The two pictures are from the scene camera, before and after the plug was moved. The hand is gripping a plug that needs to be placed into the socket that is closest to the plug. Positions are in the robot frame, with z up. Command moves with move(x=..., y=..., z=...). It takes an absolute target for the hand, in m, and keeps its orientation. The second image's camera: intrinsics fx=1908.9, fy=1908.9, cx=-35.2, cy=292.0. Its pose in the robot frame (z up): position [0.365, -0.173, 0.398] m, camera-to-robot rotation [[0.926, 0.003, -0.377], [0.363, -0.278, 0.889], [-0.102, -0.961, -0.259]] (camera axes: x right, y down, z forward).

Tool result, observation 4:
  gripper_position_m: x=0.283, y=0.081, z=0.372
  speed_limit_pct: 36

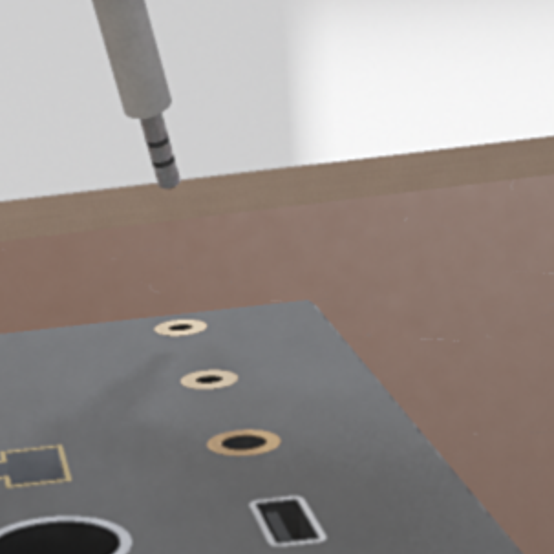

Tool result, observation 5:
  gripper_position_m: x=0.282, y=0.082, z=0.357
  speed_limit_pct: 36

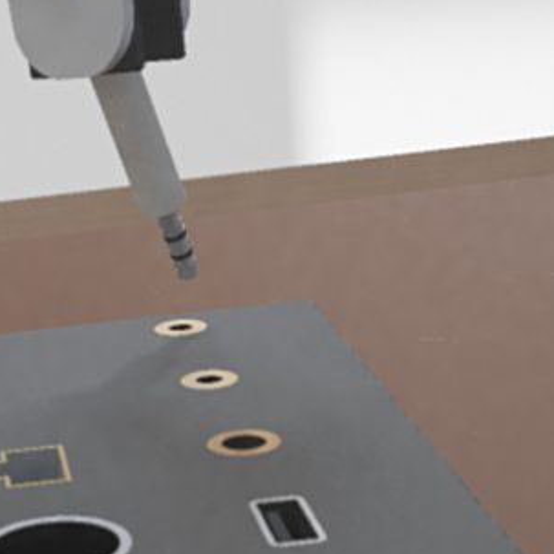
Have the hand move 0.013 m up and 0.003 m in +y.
move(x=0.282, y=0.085, z=0.370)
